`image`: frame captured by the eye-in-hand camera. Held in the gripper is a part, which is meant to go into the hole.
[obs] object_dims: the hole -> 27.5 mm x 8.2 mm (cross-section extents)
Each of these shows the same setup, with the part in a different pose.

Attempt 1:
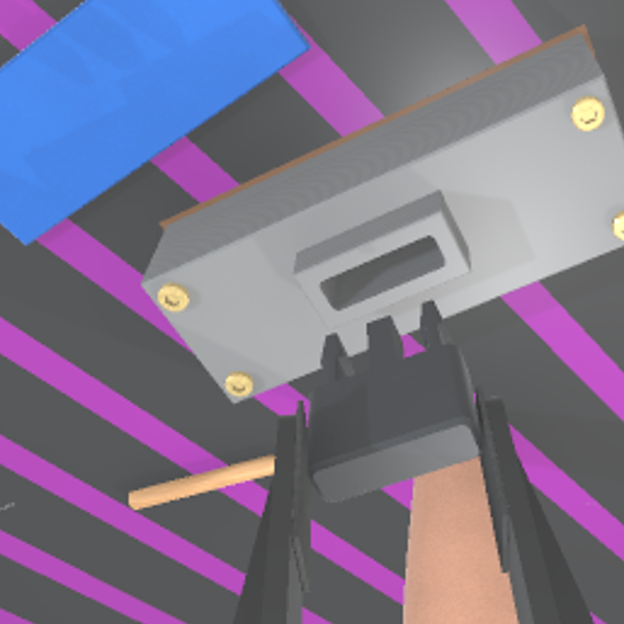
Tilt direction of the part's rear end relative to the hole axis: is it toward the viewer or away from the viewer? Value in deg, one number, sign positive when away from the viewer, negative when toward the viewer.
1
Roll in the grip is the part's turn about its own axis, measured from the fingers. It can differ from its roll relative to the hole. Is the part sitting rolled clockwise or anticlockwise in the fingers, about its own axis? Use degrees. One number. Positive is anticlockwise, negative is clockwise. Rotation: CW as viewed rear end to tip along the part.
17
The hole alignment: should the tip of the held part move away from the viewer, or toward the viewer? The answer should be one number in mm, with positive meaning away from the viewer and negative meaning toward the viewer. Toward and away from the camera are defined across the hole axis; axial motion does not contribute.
-5.9
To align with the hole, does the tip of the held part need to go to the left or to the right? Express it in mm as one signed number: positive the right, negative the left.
-0.9
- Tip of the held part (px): (384, 331)
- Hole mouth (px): (382, 274)
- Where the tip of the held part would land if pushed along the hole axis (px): (385, 298)

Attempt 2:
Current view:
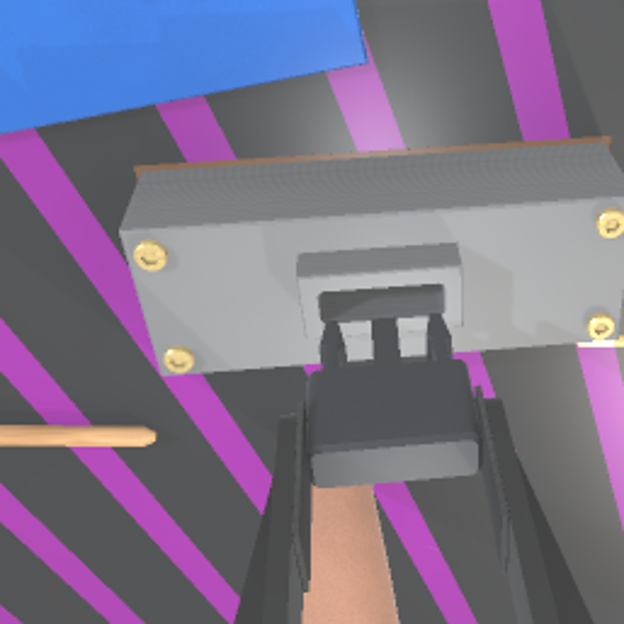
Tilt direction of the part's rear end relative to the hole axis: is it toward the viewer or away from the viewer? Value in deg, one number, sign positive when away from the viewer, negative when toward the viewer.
0
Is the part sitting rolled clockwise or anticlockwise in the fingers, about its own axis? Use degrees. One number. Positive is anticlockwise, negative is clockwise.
0
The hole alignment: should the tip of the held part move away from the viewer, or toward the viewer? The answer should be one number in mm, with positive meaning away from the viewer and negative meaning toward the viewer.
0.0
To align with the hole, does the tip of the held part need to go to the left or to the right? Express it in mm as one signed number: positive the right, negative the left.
0.0
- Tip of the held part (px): (384, 331)
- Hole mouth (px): (382, 303)
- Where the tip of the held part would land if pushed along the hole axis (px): (382, 303)

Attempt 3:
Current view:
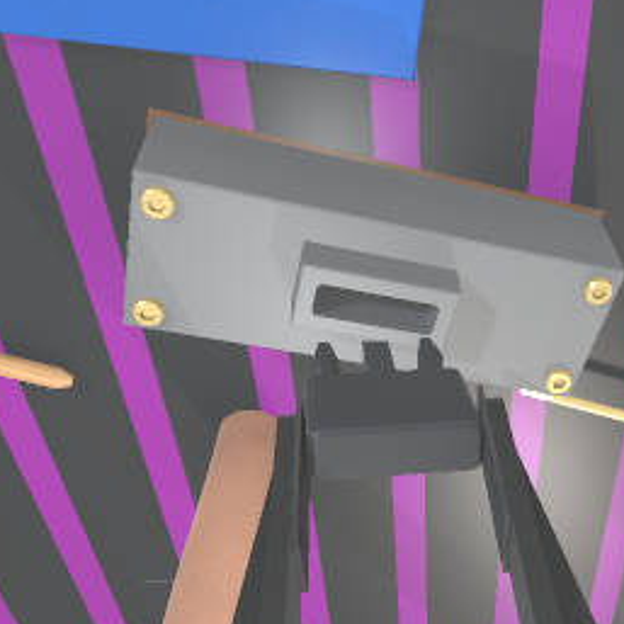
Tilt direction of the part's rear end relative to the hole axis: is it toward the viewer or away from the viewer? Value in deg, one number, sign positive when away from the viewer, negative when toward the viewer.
-11
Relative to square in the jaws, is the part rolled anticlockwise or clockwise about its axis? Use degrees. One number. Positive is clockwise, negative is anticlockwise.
4
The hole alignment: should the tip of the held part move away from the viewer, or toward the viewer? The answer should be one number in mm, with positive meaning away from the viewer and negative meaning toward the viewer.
-2.8
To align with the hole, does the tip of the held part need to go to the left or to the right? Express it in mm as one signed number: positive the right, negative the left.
0.9
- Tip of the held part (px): (375, 355)
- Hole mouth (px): (376, 310)
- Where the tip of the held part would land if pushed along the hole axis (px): (372, 321)

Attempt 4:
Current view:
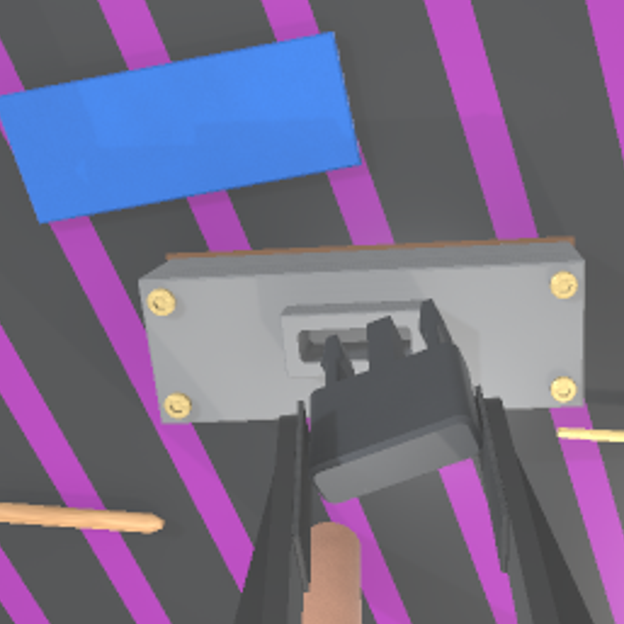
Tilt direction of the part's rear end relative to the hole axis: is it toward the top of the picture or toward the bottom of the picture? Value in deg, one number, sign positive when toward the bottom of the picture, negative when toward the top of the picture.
19
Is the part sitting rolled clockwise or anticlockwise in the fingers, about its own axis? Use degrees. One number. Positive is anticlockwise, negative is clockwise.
19
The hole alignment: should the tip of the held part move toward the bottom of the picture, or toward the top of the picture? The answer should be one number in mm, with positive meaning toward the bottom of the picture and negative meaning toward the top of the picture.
11.0
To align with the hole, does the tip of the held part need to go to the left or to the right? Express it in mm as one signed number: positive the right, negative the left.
-9.4
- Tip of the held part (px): (384, 331)
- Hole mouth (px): (355, 344)
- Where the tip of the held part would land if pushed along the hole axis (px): (392, 299)
